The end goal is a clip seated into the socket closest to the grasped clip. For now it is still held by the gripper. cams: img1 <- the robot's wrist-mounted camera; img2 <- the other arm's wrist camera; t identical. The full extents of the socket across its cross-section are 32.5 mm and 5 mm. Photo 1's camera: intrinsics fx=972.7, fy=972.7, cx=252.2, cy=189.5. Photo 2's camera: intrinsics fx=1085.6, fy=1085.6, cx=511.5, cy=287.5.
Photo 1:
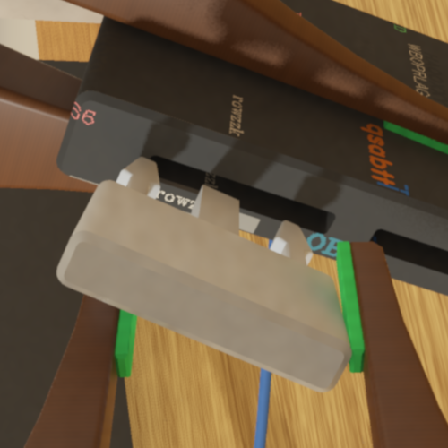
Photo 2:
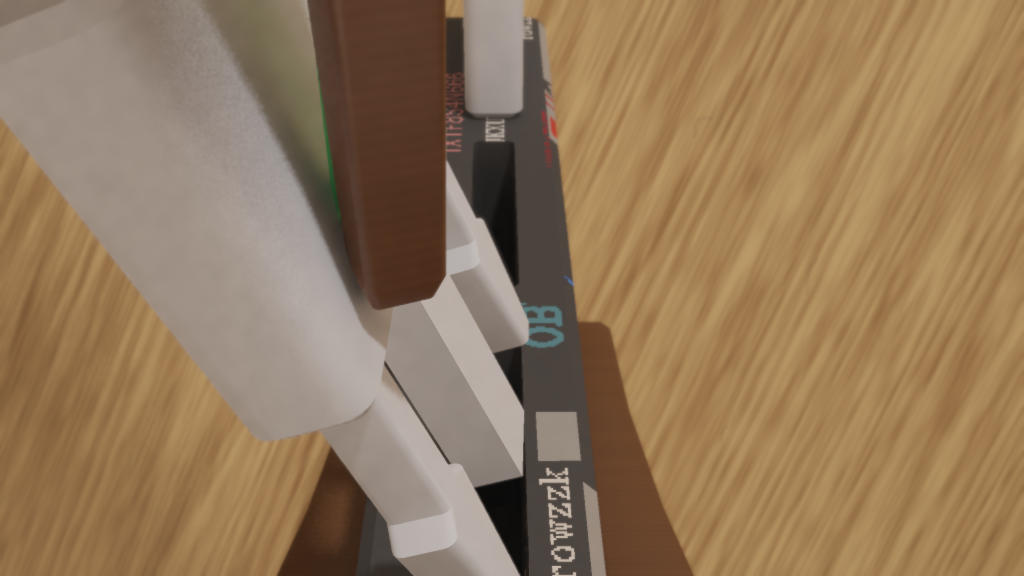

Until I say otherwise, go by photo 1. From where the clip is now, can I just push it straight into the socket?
No. Tilt the clip's tail end 22° away from the camera, pivoting on its leading end. Twist it 4° counterclockwise, as seen from its tail end. Shift the clip 4 mm right and 1 mm away from the camera. Then guide it straight in.

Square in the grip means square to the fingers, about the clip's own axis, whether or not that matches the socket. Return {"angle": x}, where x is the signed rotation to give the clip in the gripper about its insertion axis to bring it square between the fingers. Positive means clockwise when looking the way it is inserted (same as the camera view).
{"angle": -26}

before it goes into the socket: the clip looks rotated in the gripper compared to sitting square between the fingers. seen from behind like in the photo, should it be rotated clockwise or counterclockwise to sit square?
counterclockwise
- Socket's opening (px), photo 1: (241, 195)
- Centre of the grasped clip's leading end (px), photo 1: (215, 203)
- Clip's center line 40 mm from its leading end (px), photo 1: (207, 296)
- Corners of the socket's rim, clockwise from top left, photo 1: (151, 153), (337, 214), (325, 235), (142, 176)
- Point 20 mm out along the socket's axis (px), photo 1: (234, 279)
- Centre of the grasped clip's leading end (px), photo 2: (498, 453)
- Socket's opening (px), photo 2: (493, 451)
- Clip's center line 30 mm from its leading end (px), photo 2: (306, 127)
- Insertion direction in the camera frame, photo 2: [0.00, 0.83, 0.55]
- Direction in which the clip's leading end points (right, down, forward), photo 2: [0.36, 0.72, 0.59]
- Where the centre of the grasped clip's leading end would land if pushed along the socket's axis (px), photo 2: (498, 487)
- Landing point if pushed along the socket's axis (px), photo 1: (217, 190)
